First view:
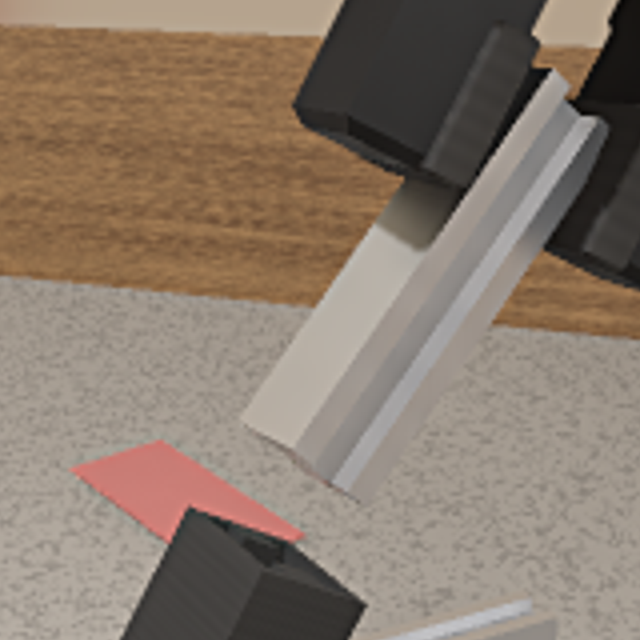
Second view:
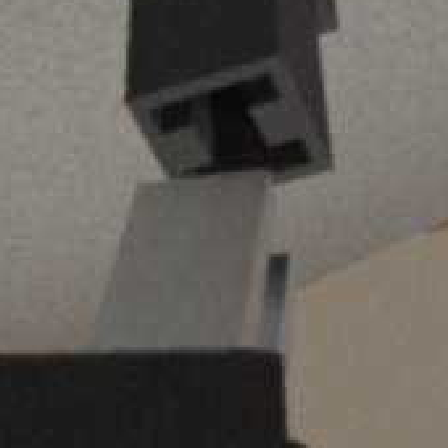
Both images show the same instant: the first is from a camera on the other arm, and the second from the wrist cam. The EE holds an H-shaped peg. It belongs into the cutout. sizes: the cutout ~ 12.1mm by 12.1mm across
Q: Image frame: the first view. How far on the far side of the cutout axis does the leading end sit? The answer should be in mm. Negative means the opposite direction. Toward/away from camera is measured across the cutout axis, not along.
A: 0.7
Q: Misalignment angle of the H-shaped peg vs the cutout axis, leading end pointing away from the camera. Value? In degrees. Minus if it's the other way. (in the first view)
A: -12
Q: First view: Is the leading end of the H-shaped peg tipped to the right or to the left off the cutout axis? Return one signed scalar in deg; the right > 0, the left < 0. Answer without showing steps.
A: -7
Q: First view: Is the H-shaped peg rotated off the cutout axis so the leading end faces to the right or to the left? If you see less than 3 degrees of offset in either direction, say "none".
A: left
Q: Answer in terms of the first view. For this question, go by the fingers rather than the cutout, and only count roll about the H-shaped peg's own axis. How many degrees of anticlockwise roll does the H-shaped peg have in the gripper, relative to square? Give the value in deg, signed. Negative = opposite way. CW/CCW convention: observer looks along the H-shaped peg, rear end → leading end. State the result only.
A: 13
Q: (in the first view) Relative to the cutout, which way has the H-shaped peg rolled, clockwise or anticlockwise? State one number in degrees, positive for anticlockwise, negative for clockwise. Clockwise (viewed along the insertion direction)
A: -8
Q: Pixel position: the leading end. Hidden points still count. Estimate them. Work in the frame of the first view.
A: (300, 463)
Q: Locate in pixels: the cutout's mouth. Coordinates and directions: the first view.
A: (276, 554)
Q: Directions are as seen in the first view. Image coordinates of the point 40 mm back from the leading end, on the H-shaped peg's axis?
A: (504, 164)
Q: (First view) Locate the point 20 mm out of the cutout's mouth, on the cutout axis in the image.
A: (362, 388)
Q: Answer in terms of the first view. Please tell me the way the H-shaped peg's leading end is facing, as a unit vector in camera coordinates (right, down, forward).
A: [-0.58, 0.81, -0.11]
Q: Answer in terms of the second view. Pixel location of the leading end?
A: (218, 233)
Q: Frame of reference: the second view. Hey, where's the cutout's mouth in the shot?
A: (230, 136)
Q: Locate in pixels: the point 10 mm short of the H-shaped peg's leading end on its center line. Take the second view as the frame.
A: (201, 312)
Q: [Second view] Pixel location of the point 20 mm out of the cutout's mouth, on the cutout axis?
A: (238, 318)
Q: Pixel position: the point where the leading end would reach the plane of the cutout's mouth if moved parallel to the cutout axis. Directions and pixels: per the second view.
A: (216, 149)
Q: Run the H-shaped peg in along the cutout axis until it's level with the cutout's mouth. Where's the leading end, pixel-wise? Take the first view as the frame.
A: (259, 544)
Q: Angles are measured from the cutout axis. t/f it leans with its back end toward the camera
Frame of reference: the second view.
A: true
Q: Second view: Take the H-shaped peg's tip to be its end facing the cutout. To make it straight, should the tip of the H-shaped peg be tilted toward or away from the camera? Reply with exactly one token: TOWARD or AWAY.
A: TOWARD
